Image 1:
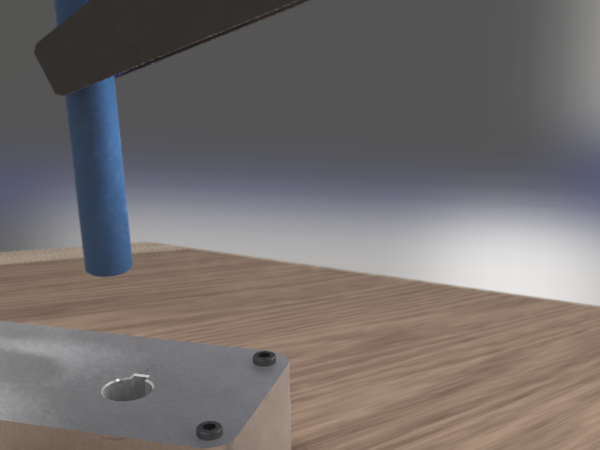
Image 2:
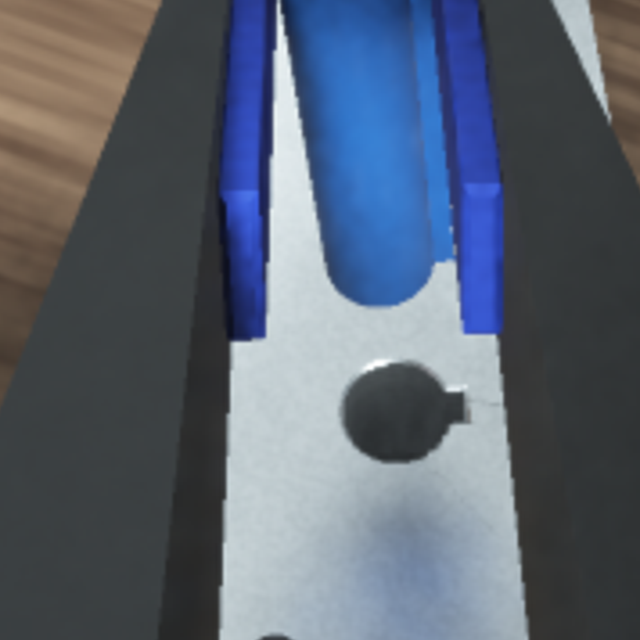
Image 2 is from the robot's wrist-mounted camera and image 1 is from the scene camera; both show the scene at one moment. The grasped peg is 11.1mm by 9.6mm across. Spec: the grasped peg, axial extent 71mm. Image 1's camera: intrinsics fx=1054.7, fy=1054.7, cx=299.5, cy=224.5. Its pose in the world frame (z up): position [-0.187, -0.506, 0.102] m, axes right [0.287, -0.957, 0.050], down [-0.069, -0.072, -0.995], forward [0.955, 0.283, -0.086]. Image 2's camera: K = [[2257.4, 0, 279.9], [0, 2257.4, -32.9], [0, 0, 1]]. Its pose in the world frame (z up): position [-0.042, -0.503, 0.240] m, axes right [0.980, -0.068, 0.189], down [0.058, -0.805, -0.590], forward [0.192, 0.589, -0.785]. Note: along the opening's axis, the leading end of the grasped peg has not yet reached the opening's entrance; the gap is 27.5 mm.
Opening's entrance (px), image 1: (127, 388)
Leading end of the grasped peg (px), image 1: (109, 268)
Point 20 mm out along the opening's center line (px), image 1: (120, 301)
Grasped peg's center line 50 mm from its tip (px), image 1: (82, 20)
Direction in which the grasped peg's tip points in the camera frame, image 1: [0.04, 0.93, 0.36]
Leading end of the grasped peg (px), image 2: (380, 260)
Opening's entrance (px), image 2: (396, 410)
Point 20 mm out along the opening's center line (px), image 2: (393, 314)
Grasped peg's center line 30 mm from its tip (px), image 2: (355, 71)
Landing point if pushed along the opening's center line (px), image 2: (384, 397)
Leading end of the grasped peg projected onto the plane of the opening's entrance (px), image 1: (119, 390)
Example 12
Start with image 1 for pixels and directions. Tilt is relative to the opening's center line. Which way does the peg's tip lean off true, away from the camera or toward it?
Away
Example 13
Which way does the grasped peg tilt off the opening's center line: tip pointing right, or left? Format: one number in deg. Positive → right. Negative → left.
1
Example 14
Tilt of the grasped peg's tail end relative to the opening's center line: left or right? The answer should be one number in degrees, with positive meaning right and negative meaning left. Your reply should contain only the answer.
-1
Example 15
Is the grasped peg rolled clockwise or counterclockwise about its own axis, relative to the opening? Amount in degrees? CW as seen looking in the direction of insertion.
Counterclockwise, 3°
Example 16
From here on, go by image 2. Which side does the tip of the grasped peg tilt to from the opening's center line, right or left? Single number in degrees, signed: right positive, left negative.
3
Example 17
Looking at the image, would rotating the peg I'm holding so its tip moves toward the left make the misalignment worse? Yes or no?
No
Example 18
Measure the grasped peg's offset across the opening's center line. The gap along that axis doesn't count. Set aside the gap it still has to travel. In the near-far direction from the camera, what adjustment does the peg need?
Move it nearer the camera.
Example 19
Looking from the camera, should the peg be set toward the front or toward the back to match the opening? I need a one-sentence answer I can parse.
It should be set toward the front.
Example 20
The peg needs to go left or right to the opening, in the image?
Right
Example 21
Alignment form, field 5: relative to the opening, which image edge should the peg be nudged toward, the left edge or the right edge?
Right edge
